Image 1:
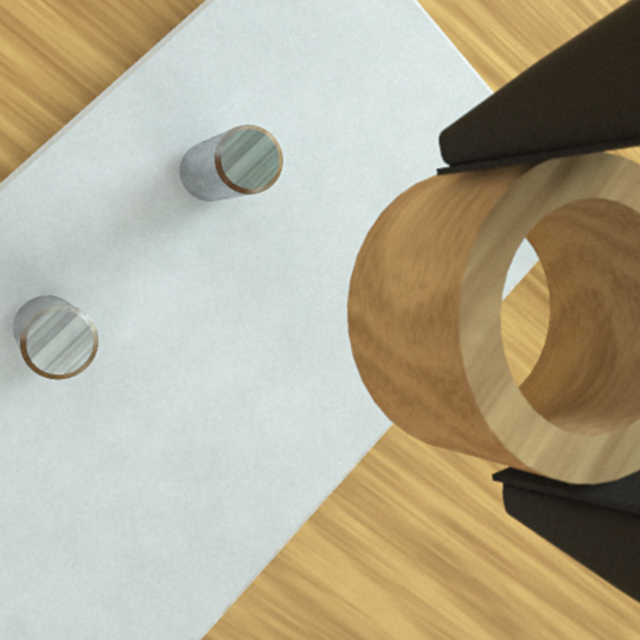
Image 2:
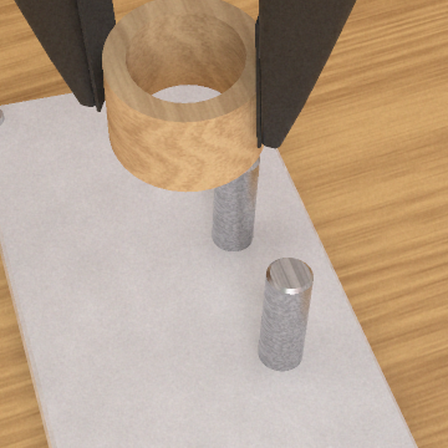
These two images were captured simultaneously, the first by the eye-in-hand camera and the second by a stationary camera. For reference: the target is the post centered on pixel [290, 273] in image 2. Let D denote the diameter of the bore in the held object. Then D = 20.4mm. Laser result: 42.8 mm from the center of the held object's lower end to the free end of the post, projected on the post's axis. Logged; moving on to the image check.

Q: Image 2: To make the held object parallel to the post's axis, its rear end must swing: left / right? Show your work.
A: Leading end at (187, 128)
20 mm back along its center line: (185, 56)
If it were straight, that would be at (190, 45)
The difference has a component of 3.7 px left
At about 5.89 px/mm, that's 3.7 / 5.89 = 0.6 mm
Its rear end leans asin(0.6 / 20) = 2° that way, so its leading end points right
Answer: Right

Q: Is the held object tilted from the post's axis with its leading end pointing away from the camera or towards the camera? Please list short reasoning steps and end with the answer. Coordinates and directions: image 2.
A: Leading end at (187, 128)
20 mm back along its center line: (185, 56)
If it were straight, that would be at (190, 45)
The difference has a component of 10.4 px towards the camera
At about 3.91 px/mm, that's 10.4 / 3.91 = 2.7 mm
Its rear end leans asin(2.7 / 20) = 8° that way, so its leading end points away from the camera
Answer: Away

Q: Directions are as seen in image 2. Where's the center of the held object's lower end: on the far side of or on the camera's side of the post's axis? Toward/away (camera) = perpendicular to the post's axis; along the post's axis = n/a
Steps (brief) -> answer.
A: Image 2: leading end at (187, 128), post at (290, 273)
Image 1: leading end at (470, 309), post at (250, 159)
Let g be the gap along the axis, d the offset away from image 2's camera, and s the offset to the right in image 2
s ≈ -21.6 mm
In image 2 it looks 23.2 mm out along the axis: 0.64 g + 0.77 d + 0.04 s = 23.2
In image 1 it looks 16.6 mm out along the axis: 0.25 g - 0.96 d - 0.09 s = 16.6
Solving: g = 42.6 mm, d = -4.2 mm
Answer: Camera's side
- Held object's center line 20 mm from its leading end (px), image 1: (598, 316)
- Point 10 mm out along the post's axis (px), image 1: (269, 153)
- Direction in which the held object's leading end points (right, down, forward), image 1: [-0.51, 0.03, 0.86]
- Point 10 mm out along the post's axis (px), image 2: (294, 240)
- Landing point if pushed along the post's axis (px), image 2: (181, 278)
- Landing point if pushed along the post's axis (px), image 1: (337, 291)

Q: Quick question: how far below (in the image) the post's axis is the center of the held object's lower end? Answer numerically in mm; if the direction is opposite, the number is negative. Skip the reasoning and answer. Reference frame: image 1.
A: 18.8

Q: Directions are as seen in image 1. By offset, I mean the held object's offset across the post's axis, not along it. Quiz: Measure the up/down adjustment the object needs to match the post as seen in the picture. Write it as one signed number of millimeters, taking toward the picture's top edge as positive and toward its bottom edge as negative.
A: +18.8 mm
